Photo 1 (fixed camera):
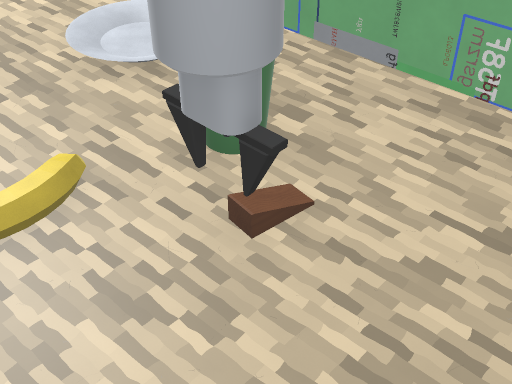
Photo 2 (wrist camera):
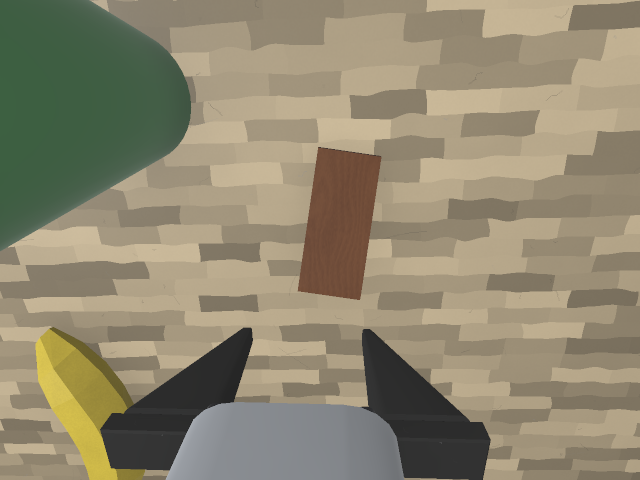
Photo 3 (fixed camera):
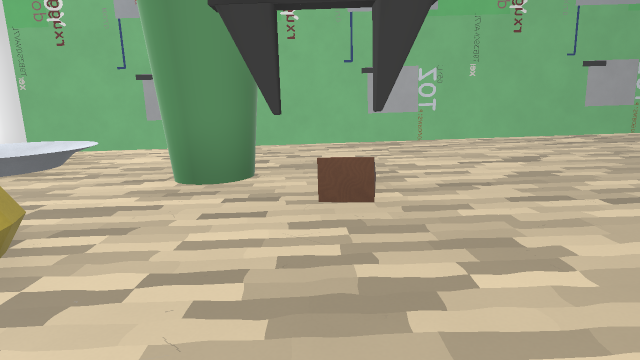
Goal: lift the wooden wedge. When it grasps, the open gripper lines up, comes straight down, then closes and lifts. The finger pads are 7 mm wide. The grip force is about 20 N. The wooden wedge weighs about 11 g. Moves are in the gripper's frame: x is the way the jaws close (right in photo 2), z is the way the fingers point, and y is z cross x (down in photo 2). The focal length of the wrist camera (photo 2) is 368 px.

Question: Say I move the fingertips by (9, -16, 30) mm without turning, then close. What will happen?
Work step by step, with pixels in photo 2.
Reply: Open fingertips: (285, 261) and (380, 262)
Their height above the table: 11 mm
Way in: clear.
The fingers overlap it by 8 mm from their tips.
Width at the pads: 26 mm
Once gripped, the pads press on it about 10° from head-on.
Weight: about 11 g
Center of mass: (336, 236), 10 mm horizontally from the middle of where it's gripped
The pads can hold that.
Answer: It's held firmly, and lifts cleanly.
